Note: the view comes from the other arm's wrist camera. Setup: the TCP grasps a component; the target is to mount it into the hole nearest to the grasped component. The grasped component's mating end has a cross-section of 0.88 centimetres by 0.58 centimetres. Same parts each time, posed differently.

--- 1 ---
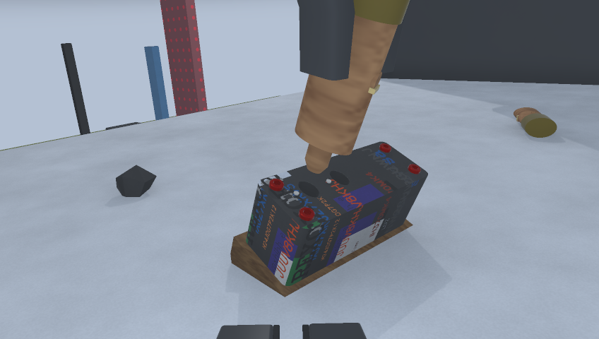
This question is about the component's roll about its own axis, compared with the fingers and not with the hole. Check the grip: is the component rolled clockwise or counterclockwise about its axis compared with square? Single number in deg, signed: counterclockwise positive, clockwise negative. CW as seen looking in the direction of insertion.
24
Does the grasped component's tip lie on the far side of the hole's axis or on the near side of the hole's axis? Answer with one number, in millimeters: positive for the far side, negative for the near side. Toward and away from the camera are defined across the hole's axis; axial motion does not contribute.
0.2
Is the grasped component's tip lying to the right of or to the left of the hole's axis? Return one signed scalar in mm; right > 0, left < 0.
-0.3
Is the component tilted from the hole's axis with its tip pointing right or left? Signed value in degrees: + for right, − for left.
0
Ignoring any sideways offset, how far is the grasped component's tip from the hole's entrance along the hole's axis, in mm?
8.6 mm

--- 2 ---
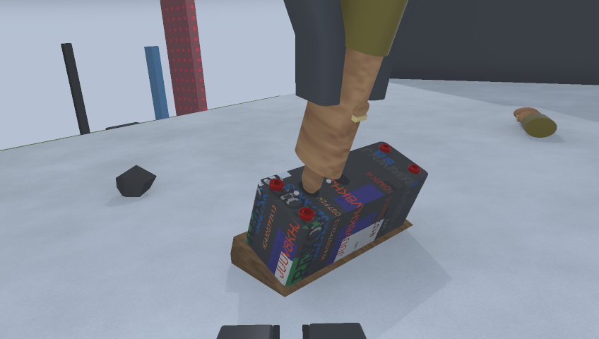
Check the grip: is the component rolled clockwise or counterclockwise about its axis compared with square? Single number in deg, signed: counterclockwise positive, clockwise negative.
6
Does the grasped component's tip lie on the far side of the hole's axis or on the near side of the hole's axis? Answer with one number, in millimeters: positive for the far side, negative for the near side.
-0.2
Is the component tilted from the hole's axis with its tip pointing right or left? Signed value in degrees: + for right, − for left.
0
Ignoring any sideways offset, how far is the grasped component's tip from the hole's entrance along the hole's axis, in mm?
0.2 mm

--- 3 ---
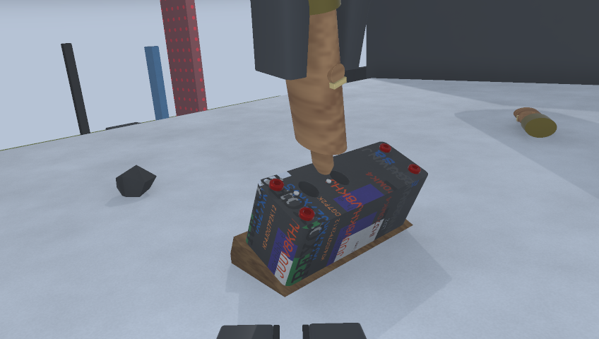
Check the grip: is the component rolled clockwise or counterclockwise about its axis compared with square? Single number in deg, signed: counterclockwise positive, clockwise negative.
-2
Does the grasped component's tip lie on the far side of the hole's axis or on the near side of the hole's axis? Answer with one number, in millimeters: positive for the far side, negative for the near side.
-2.8
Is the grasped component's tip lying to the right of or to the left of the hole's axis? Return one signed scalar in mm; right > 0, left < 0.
3.1
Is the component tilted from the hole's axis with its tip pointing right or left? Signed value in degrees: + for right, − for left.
20
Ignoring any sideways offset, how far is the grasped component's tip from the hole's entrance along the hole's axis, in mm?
11.5 mm
